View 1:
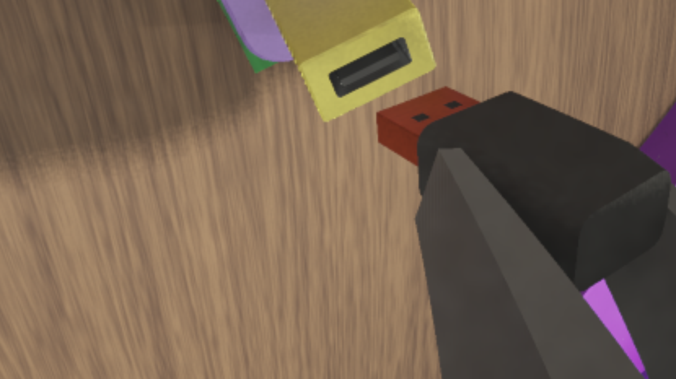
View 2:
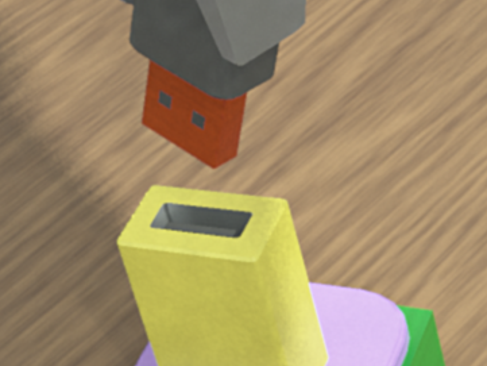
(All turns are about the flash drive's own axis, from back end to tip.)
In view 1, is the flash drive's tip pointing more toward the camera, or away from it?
Away
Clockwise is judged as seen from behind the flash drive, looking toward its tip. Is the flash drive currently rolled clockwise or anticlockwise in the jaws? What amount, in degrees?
13.4 degrees anticlockwise
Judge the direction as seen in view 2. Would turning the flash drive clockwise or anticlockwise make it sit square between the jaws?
Clockwise
